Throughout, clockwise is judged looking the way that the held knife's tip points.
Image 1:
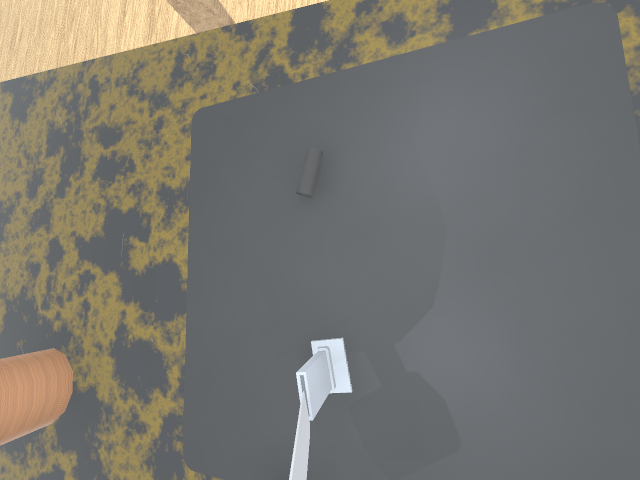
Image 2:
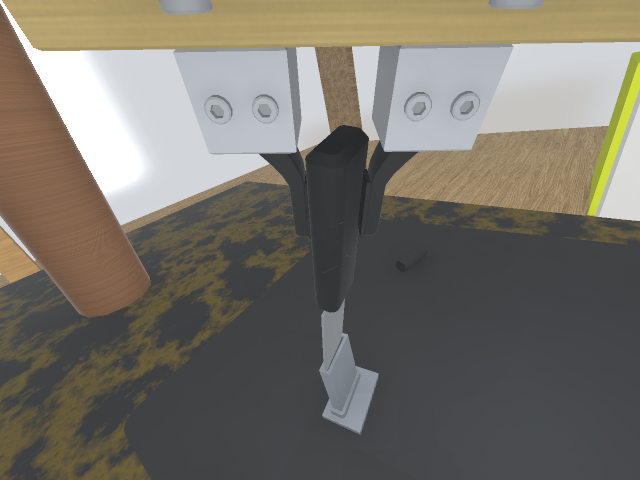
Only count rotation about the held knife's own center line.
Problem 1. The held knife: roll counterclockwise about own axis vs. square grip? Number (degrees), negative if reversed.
-27

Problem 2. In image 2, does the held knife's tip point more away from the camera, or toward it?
away
